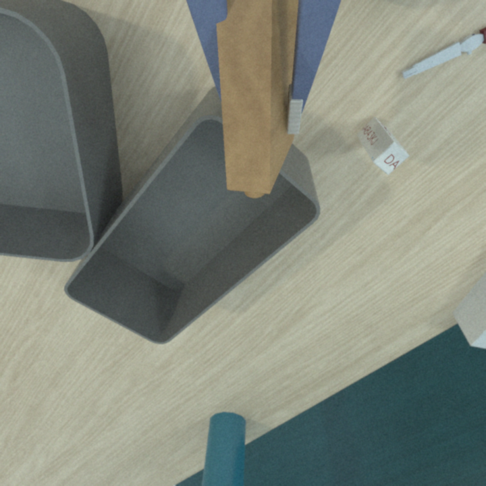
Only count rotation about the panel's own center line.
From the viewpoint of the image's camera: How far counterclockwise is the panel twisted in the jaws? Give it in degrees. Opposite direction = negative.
-12

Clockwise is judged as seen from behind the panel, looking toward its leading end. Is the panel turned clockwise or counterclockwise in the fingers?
clockwise

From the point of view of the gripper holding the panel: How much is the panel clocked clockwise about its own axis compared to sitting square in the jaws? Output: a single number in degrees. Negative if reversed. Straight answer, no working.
12
